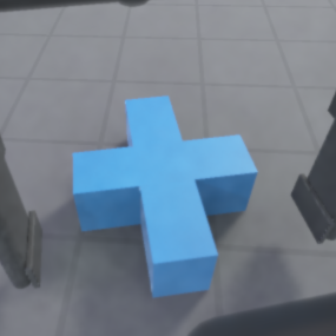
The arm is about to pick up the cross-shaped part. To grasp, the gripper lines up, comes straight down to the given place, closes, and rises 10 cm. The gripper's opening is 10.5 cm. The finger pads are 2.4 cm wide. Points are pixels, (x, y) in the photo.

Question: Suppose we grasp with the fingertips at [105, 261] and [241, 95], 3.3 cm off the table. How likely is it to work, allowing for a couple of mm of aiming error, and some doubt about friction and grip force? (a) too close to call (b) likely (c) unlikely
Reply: c
